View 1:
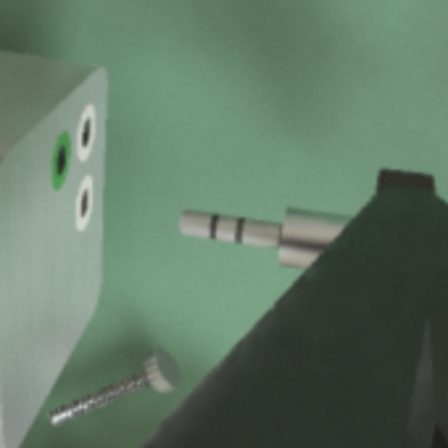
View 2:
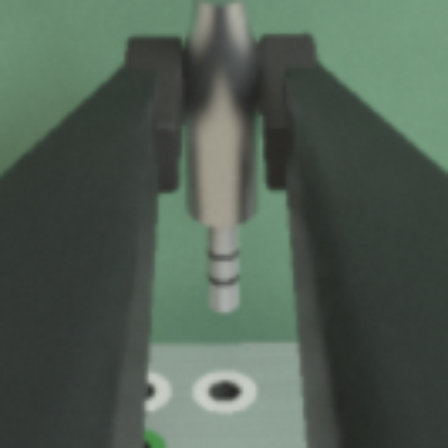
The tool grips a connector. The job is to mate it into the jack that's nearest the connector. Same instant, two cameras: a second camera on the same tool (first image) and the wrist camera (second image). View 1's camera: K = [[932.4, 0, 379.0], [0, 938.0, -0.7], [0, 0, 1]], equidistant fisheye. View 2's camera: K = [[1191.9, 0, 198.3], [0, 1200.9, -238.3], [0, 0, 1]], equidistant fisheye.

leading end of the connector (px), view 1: (181, 221)
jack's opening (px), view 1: (84, 203)
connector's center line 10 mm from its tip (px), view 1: (253, 232)
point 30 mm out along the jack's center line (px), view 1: (298, 237)
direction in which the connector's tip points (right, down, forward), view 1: [-0.99, -0.13, -0.01]
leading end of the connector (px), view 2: (223, 306)
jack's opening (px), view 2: (224, 391)
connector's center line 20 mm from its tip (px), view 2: (222, 160)
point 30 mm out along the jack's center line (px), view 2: (222, 188)
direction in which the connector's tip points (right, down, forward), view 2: [0.02, 0.98, 0.20]
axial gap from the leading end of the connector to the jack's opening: 13.9 mm
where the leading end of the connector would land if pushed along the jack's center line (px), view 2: (224, 394)
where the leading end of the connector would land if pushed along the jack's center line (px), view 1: (83, 204)

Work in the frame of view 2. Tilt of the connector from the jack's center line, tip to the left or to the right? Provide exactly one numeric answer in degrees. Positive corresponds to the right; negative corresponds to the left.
0

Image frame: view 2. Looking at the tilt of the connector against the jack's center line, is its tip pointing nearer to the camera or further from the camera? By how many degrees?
0 degrees
